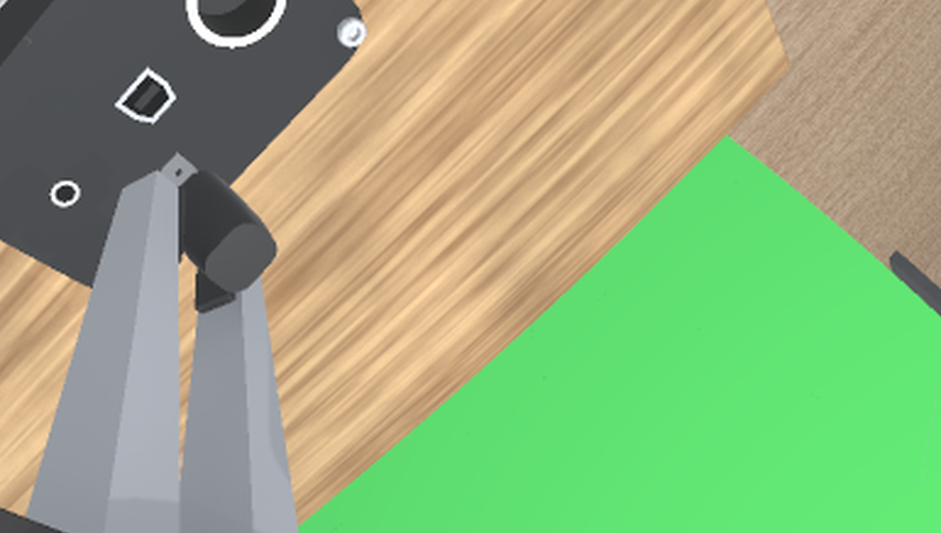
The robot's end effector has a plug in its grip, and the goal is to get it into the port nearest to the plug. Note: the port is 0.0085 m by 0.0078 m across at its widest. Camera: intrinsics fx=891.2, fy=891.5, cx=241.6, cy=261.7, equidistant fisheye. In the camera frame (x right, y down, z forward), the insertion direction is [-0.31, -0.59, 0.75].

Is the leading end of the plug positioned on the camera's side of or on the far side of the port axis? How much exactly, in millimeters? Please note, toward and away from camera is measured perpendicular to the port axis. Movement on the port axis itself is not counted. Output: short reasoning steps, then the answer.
Leading end at [175, 178], port at [147, 98]
Gap along the axis ≈ 29.5 mm
Pushed straight in, it lands at [141, 108]
Its miss has a component of 5.4 px away from the camera
Scale that way ≈ 4.03 px/mm
Offset = 5.4 / 4.03 = 1.3 mm
So: 1.3 mm to the far side
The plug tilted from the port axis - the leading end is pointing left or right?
Left
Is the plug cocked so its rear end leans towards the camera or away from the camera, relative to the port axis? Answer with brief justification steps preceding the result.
If it were straight, the plug would be seen about 35° from end-on
It's seen about 31° from end-on
Its rear end leans 35 - 31 = 4° towards the camera, so its leading end points away from the camera
So: Towards
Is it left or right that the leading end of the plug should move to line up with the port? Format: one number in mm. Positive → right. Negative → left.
+2.2
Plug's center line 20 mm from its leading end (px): [214, 225]
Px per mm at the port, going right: 4.7
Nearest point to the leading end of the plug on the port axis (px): [183, 167]
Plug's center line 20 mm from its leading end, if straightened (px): [205, 239]
